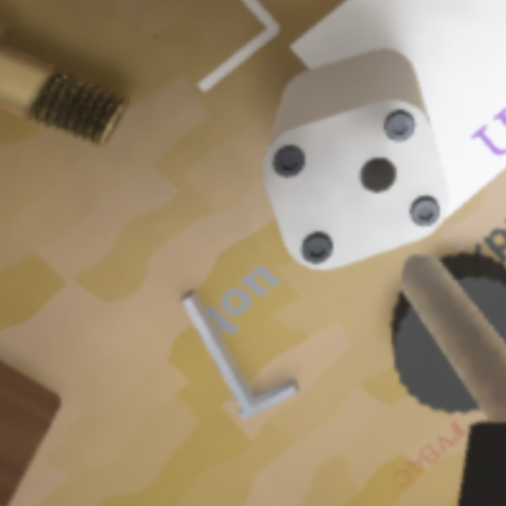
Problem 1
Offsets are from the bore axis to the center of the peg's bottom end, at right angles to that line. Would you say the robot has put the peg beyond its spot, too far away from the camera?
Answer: Yes
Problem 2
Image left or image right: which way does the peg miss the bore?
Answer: Image right
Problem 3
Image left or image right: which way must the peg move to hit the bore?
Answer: Image left
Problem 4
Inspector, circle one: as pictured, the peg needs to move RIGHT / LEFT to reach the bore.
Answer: Left
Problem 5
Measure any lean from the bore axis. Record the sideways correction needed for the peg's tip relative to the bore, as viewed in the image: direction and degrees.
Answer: Right, 15.6°
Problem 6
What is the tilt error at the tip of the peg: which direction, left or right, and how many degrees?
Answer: Left, 15.6°
